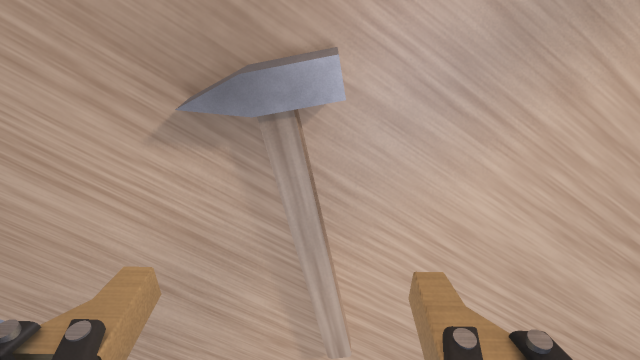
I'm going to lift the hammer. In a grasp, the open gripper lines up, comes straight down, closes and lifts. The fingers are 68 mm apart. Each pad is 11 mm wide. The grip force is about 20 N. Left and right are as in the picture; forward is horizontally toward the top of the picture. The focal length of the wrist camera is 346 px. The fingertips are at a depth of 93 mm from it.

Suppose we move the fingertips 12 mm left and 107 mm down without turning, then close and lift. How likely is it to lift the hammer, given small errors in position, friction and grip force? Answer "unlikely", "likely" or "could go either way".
could go either way

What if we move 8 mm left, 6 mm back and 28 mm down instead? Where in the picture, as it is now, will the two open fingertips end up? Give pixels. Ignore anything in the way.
(173, 234) and (368, 237)

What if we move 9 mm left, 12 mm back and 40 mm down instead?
(184, 226) and (360, 229)
